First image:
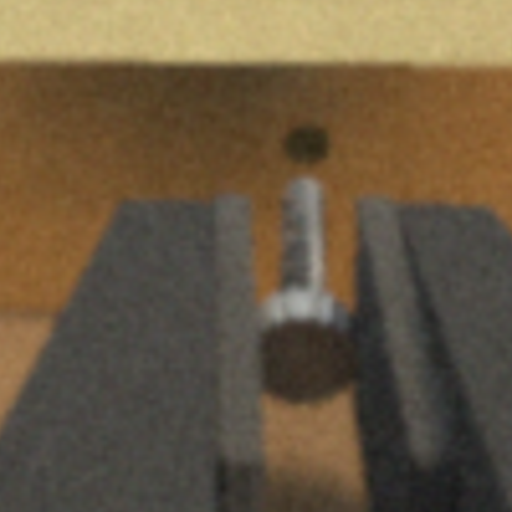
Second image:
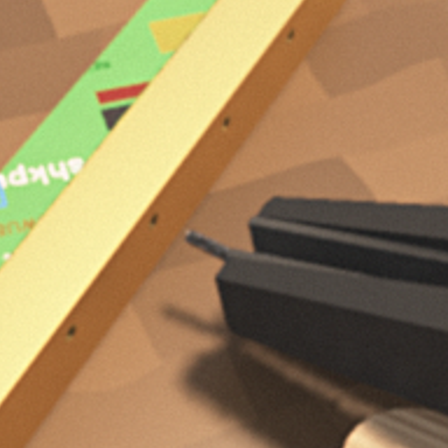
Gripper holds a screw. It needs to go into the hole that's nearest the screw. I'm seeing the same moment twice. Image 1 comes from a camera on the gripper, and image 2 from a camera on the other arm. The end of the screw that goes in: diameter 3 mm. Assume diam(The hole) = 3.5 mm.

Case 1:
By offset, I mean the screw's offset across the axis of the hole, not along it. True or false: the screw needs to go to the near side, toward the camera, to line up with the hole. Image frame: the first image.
False
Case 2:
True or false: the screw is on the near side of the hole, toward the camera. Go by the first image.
True
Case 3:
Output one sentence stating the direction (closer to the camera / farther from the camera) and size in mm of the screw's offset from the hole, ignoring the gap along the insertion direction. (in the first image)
The screw is 0.7 mm closer to the camera.
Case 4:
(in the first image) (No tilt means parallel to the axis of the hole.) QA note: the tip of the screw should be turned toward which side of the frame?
Left
